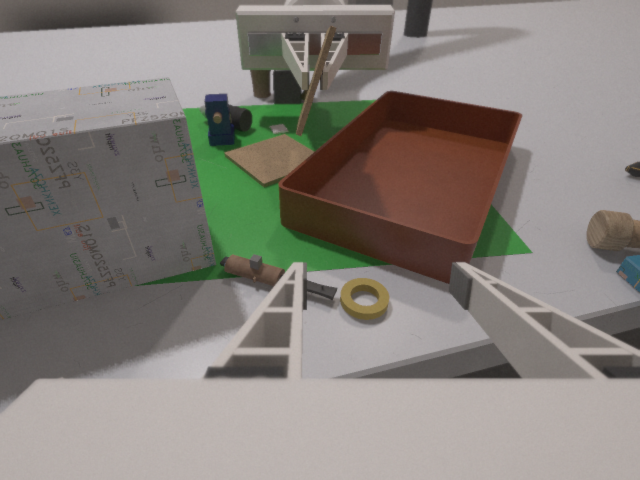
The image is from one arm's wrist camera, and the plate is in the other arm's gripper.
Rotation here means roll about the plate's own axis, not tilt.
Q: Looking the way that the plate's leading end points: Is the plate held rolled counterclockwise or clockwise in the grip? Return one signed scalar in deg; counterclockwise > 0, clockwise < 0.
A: +18.7

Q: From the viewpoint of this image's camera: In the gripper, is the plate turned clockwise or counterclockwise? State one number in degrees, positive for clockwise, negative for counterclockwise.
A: +18.7

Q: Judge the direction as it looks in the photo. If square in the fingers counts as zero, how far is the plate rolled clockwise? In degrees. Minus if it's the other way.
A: +18.7

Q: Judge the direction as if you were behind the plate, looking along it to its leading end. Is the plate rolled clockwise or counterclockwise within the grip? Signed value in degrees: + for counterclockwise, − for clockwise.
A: +18.7
